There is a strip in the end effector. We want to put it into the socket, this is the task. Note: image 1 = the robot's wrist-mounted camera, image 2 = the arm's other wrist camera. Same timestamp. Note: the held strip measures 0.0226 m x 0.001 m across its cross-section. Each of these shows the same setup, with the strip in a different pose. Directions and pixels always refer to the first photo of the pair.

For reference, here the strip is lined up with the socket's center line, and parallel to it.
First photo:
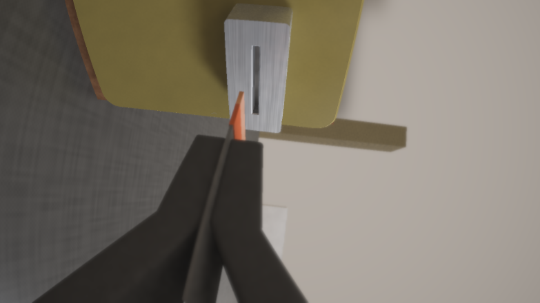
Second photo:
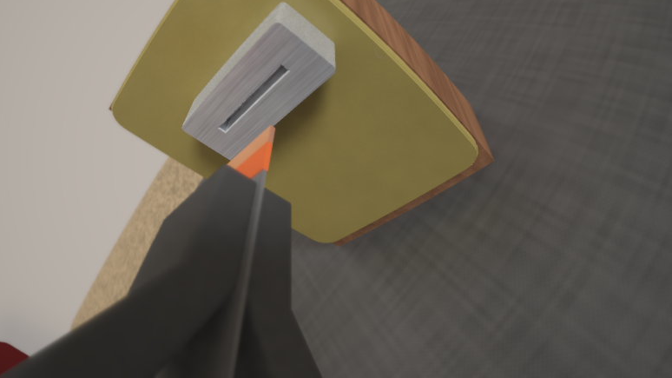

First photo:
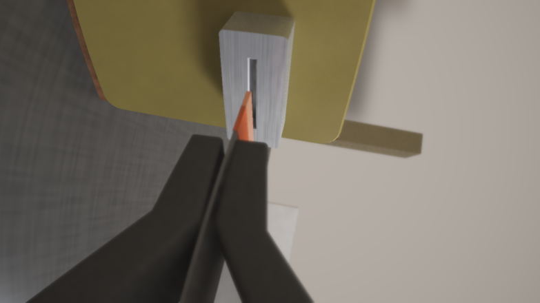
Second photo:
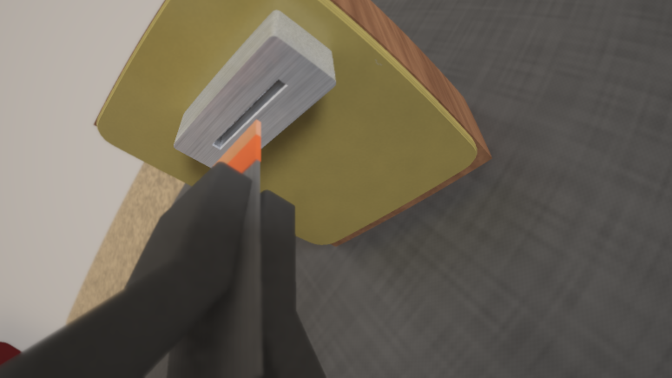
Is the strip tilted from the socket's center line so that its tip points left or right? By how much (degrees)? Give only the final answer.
2° left
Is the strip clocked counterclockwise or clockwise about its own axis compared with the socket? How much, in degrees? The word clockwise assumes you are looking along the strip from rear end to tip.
0°
